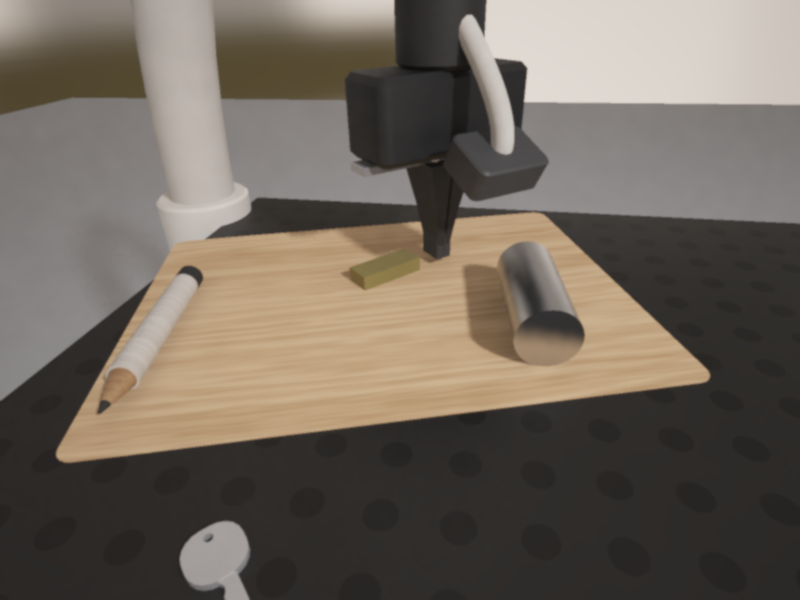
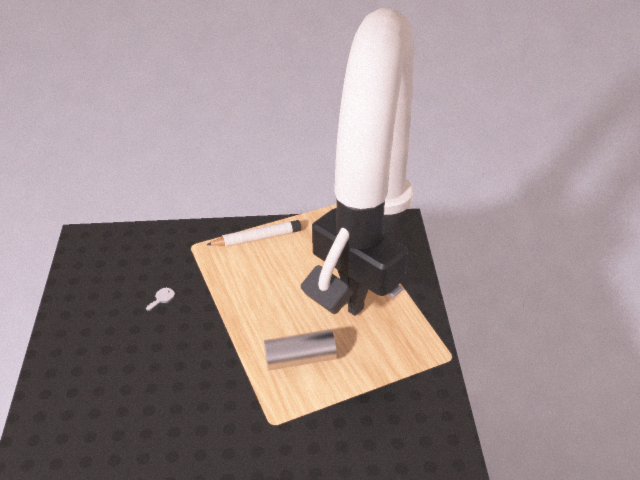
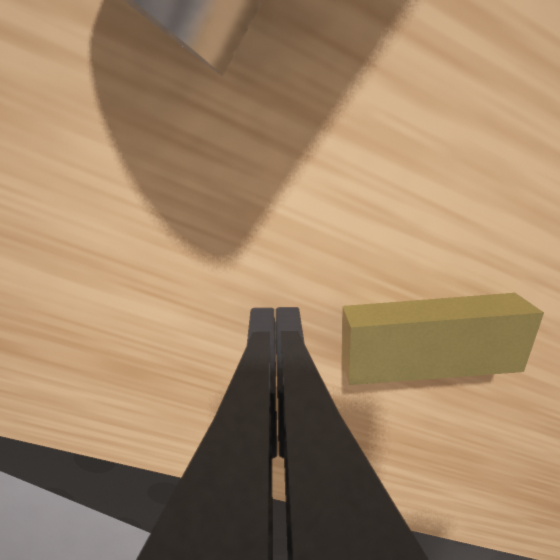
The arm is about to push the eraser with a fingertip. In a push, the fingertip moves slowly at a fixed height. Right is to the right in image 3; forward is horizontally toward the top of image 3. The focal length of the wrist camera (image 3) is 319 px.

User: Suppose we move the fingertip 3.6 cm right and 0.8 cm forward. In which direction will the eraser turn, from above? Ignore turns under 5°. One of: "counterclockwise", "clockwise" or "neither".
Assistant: clockwise

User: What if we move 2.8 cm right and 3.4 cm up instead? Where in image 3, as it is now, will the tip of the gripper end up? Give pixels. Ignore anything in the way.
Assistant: [418, 437]

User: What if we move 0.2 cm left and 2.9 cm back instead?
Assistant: [269, 407]
